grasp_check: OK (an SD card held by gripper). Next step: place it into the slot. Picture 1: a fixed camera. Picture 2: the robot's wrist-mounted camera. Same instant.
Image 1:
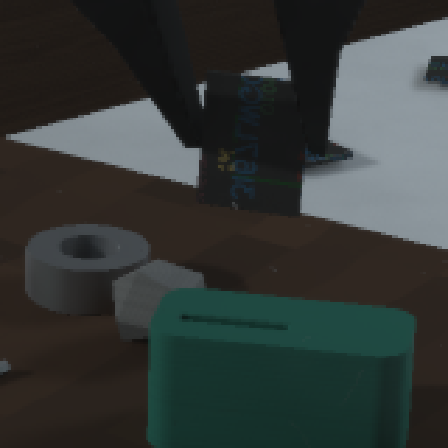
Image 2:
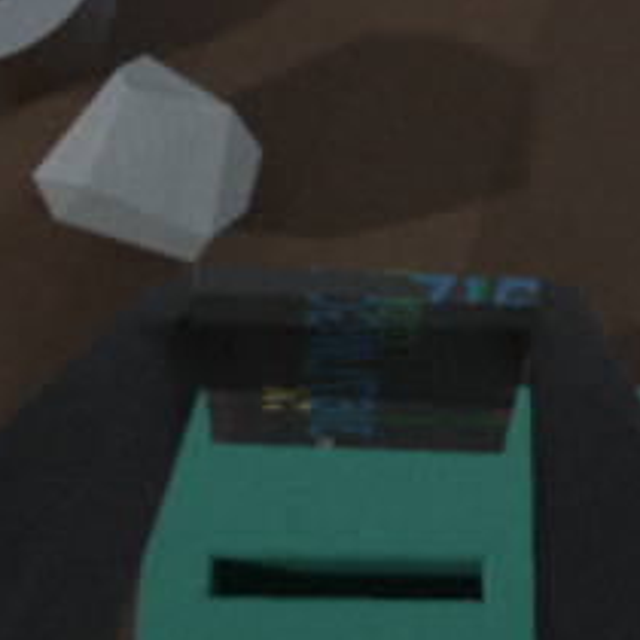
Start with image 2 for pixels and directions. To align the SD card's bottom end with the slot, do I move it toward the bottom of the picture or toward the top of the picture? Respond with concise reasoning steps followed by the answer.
Lower end at [358, 436], slot at [347, 577]
Gap along the axis ≈ 26.8 mm
Pushed straight in, it lands at [366, 532]
Its miss has a component of 45.3 px toward the top of the picture
Scale that way ≈ 11.74 px/mm
Offset = 45.3 / 11.74 = 3.9 mm
Answer: Down
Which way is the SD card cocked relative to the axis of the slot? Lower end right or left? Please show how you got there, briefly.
Lower end at [358, 436]
30 mm back along its center line: [365, 296]
If it were straight, that would be at [346, 294]
The difference has a component of 19.1 px right
At about 14.18 px/mm, that's 19.1 / 14.18 = 1.3 mm
Its tail end leans asin(1.3 / 30) = 2° that way, so its lower end points left
Answer: Left
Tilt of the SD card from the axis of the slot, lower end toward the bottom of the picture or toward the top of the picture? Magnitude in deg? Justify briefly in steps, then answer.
Lower end at [358, 436]
30 mm back along its center line: [365, 296]
If it were straight, that would be at [346, 294]
The difference has a component of 1.8 px toward the bottom of the picture
At about 14.11 px/mm, that's 1.8 / 14.11 = 0.1 mm
Its tail end leans asin(0.1 / 30) = 0° that way
Answer: 0 degrees
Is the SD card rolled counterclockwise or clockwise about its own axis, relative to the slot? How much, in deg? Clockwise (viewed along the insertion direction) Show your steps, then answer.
Across its lower end, its midline runs from [212, 431] to [503, 441]
Matched to the slot, that would run from [212, 432] to [503, 440]
So it's rolled about 0°
Answer: 0 degrees
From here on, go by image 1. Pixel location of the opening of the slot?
[234, 321]
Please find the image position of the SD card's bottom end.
[247, 209]
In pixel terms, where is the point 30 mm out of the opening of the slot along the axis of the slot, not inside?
[238, 201]
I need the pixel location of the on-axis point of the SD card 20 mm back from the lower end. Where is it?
[255, 127]
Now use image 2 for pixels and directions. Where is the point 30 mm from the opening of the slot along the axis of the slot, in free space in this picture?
[335, 473]
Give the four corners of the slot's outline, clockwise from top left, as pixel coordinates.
[211, 555], [484, 559], [484, 599], [208, 595]
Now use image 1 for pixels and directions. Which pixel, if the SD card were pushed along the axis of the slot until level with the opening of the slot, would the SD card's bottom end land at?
[243, 315]
